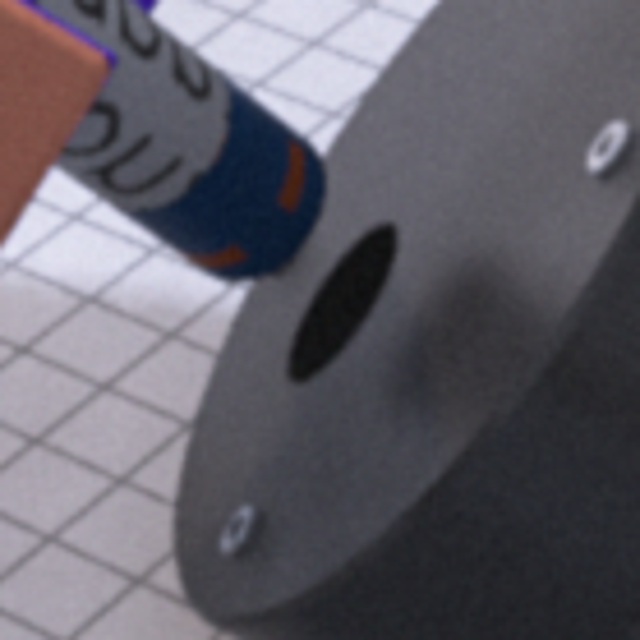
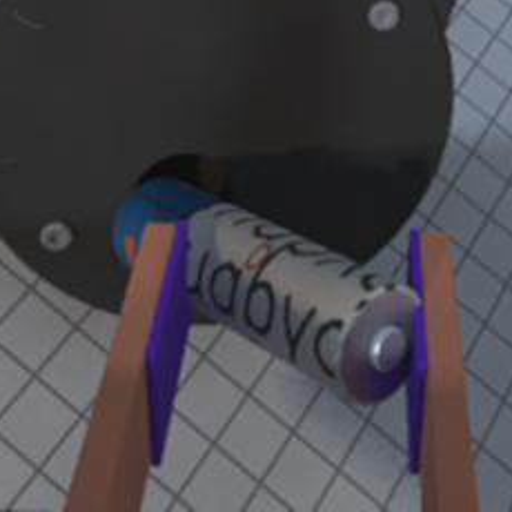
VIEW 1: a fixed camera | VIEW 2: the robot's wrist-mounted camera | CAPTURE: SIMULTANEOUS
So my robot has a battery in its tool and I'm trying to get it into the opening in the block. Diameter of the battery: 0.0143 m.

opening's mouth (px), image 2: (184, 197)
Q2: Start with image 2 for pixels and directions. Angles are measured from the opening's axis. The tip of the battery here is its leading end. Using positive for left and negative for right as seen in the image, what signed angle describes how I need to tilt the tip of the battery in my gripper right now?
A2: -30°
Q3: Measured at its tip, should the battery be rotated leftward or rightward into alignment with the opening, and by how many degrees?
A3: Rightward, 30°
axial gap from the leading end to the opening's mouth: 9.4 mm
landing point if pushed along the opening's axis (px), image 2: (152, 190)
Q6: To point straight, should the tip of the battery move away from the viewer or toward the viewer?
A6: toward
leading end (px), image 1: (258, 207)
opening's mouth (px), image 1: (342, 302)
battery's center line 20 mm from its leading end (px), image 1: (122, 106)
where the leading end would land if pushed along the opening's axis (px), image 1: (348, 265)
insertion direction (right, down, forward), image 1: [0.80, 0.53, 0.28]
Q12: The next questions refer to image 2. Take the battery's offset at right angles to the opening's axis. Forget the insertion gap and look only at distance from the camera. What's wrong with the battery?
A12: Too close to the camera.
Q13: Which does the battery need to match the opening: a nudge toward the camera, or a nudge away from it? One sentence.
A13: It needs a nudge away from the camera.
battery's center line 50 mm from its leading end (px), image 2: (383, 346)
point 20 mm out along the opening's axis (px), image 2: (193, 272)
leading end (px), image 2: (154, 224)
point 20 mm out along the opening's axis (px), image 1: (148, 178)
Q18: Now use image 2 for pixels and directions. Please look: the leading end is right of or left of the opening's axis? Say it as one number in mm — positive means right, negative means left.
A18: -4.8
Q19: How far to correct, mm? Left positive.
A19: -4.8 mm
